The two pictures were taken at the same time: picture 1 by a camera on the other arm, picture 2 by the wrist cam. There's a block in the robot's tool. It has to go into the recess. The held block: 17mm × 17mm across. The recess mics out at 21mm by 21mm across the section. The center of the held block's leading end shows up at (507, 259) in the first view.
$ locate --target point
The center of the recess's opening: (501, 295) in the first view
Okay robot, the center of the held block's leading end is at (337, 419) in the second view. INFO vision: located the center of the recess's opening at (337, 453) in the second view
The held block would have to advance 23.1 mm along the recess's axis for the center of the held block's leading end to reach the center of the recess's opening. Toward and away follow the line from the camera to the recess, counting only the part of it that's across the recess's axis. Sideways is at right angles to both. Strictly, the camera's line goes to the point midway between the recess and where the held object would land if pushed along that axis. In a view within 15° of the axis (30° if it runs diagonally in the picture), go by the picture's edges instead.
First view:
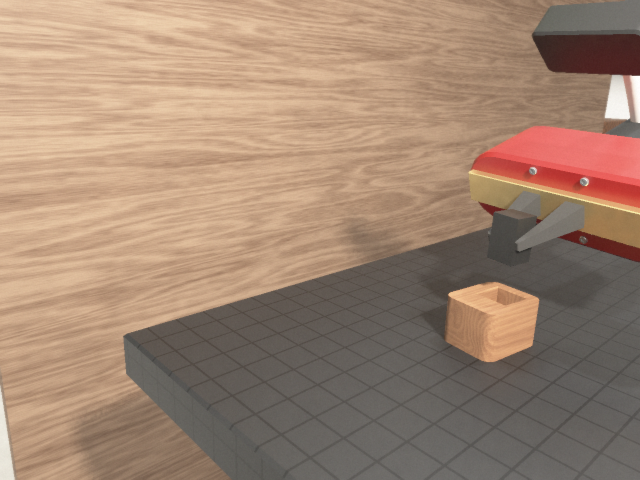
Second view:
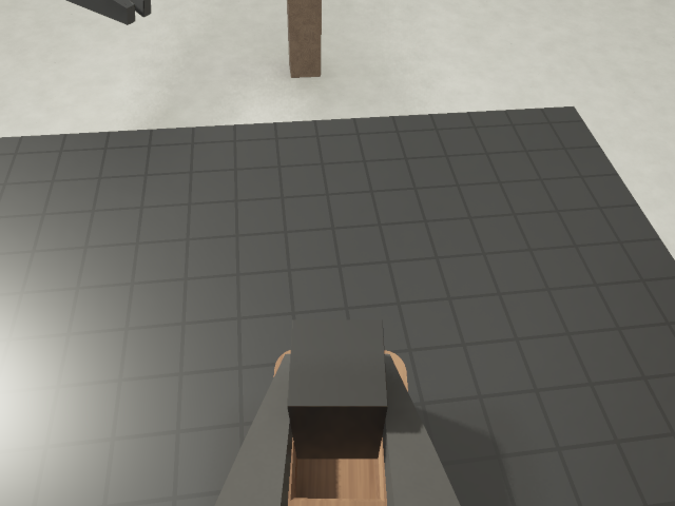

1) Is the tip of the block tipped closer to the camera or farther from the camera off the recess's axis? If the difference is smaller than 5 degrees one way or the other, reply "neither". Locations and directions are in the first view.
neither
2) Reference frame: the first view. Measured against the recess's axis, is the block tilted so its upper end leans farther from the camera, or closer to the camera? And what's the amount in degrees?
closer, 1 degree
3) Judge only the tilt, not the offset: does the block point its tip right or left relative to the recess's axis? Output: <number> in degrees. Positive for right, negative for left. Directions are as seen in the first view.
-2
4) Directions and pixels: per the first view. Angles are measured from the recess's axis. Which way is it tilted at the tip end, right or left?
left
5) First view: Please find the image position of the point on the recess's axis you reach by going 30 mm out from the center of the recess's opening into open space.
(507, 248)
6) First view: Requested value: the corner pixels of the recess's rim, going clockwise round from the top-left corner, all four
(476, 293), (498, 286), (527, 297), (505, 304)
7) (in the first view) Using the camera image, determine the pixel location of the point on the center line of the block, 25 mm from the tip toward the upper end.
(514, 219)
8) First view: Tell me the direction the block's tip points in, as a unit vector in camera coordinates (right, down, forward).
[-0.05, 0.95, 0.30]
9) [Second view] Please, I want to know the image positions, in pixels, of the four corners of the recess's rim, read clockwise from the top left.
(297, 413), (376, 414), (380, 498), (294, 497)
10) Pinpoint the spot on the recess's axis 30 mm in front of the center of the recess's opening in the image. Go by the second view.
(342, 406)
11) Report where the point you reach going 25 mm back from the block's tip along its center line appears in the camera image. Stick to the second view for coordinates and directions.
(337, 368)
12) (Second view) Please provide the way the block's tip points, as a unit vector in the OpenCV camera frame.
[0.00, 0.62, 0.79]
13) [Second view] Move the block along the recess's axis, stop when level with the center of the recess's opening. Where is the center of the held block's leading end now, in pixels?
(334, 454)
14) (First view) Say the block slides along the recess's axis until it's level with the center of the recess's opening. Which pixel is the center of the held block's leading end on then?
(503, 295)
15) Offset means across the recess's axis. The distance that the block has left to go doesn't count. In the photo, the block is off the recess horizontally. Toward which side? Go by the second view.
The left side
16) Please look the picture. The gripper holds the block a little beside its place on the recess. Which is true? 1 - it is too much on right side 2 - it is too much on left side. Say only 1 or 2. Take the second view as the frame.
2
